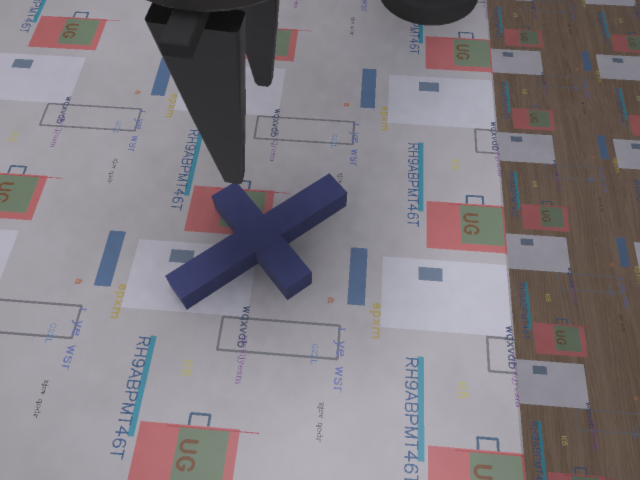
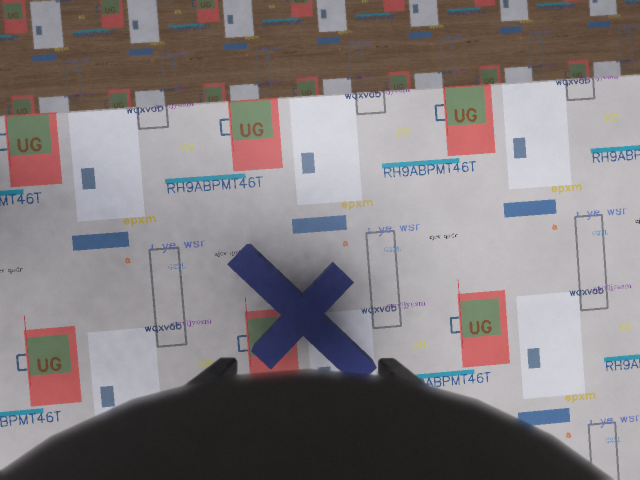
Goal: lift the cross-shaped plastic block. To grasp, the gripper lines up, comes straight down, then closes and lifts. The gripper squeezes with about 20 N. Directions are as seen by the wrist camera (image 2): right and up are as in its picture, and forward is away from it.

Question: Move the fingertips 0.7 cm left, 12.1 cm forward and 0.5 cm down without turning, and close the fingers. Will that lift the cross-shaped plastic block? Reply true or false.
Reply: true

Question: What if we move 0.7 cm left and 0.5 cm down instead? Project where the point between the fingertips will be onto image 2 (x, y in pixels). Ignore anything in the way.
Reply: (289, 380)

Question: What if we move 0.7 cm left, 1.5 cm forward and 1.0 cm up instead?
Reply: (292, 330)
